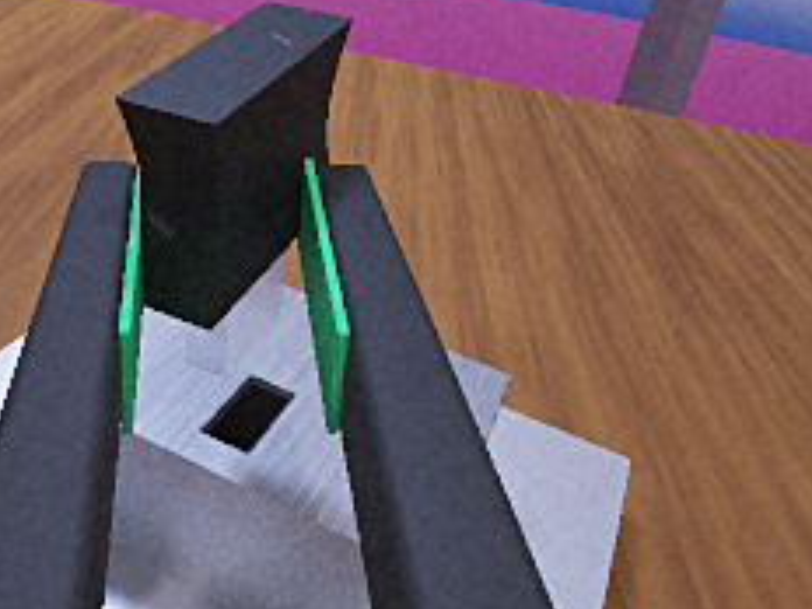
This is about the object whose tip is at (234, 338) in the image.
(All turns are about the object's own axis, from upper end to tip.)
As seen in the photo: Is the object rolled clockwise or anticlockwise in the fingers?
Clockwise
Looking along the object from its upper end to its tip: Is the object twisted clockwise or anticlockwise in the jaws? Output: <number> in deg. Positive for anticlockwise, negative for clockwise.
-30.3
